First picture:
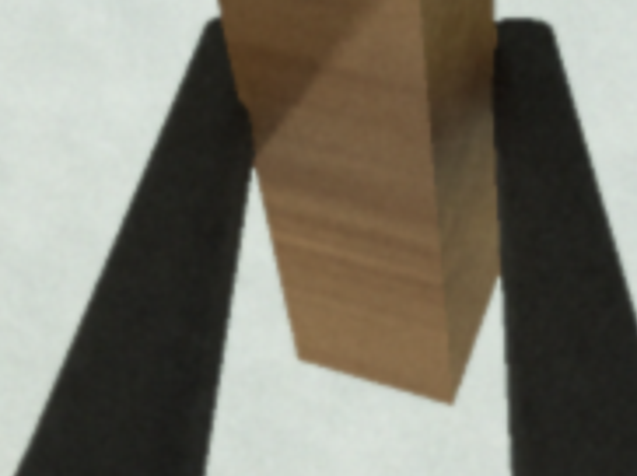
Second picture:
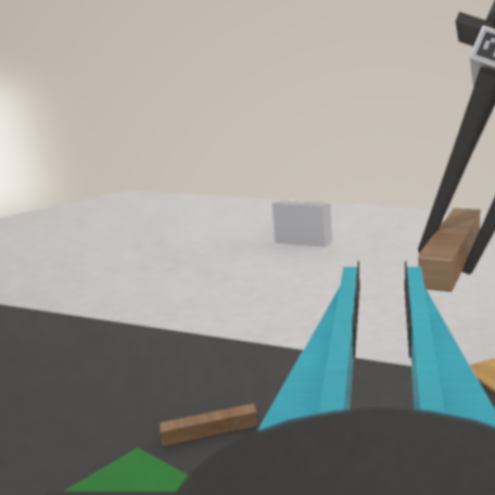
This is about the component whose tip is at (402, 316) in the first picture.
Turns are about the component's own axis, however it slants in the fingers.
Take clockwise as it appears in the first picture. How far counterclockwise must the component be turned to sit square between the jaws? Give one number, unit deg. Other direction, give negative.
18
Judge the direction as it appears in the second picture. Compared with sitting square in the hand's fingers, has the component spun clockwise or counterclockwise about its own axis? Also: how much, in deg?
counterclockwise, 18°
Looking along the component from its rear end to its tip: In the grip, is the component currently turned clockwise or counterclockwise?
clockwise
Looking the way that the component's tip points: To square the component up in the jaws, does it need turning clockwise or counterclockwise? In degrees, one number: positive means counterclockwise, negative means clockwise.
18
